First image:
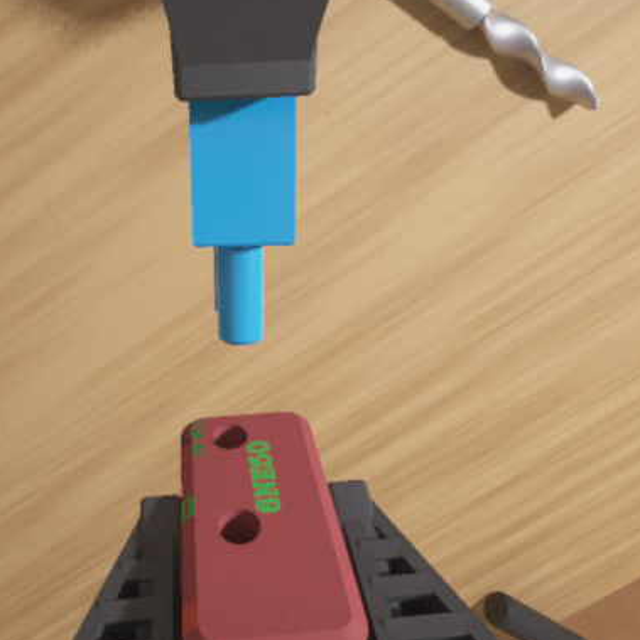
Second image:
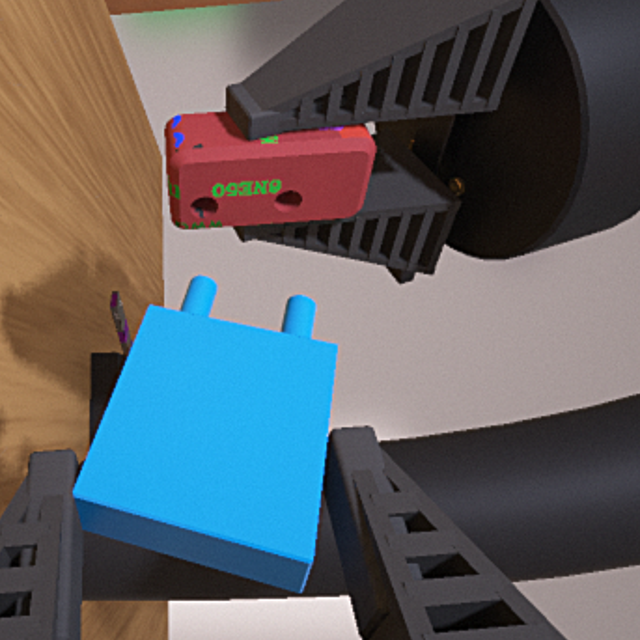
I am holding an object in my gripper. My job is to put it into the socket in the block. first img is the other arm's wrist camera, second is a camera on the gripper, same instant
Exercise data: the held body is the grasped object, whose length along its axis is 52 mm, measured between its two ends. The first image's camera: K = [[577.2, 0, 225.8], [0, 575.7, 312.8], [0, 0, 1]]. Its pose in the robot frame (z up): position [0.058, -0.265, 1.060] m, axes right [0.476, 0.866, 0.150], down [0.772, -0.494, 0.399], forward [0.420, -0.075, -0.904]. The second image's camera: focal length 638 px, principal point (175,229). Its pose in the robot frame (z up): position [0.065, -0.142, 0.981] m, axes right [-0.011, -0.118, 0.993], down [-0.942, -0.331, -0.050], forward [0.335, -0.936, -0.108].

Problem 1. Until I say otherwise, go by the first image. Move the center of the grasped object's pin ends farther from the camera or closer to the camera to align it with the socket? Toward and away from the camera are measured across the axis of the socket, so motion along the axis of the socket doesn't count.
Closer
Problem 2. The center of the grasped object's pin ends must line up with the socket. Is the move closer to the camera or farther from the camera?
Closer
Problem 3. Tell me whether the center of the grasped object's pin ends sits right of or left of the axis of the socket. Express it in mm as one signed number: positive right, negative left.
1
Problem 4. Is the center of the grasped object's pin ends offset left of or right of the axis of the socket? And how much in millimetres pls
Right, 1 mm
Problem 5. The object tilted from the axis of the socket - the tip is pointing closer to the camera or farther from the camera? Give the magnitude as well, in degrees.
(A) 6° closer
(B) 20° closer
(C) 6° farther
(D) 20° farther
B
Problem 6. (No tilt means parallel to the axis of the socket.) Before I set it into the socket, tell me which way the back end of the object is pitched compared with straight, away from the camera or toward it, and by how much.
Away from the camera by 20°
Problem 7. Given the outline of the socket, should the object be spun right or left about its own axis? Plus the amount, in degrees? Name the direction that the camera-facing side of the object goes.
Right, 1°
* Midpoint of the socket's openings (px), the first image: (234,477)
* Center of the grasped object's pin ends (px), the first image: (236,325)
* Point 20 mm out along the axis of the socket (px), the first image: (230,384)
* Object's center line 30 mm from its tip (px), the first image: (233,117)
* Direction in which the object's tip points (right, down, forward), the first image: [0.02, 0.98, 0.19]
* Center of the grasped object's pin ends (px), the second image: (252,293)
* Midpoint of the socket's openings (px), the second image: (246,204)
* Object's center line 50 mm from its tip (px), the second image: (189,534)
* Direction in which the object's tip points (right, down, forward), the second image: [0.27, -0.65, 0.71]
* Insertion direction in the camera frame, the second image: [-0.08, -0.69, 0.72]
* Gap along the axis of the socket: 29 mm
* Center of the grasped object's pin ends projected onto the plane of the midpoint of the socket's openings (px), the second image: (232,201)
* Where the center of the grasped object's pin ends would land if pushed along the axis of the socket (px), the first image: (240,462)
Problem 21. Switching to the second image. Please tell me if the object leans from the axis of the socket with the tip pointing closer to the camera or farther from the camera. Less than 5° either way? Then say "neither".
Farther
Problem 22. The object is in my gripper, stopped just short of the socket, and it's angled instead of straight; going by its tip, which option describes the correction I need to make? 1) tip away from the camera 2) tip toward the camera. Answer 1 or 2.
2
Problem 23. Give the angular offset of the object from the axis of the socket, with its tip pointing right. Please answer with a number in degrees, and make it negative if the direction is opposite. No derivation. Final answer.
19
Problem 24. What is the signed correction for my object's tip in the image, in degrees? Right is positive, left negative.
-19°
